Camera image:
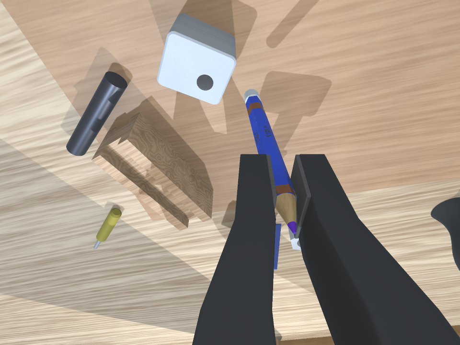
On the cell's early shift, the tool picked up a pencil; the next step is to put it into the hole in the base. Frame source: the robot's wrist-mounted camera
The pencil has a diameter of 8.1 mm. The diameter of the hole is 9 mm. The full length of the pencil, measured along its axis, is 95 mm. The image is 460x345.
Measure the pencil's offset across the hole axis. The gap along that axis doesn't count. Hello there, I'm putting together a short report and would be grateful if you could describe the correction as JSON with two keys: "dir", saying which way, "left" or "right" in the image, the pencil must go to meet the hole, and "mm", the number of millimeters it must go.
{"dir": "left", "mm": 25.0}
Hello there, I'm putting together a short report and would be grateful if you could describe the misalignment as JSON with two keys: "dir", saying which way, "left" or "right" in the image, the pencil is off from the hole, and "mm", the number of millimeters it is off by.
{"dir": "right", "mm": 25.0}
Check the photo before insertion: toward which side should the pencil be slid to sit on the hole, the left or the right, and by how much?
The left, 25.0 mm
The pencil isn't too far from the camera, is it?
Yes, it is.
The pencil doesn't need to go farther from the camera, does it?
No, it doesn't.
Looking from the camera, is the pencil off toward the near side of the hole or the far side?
Far side
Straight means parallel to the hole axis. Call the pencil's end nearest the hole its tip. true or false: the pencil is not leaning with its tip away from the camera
false
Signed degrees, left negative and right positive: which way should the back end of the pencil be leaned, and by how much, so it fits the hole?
-3°
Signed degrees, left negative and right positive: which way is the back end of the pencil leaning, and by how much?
+3°
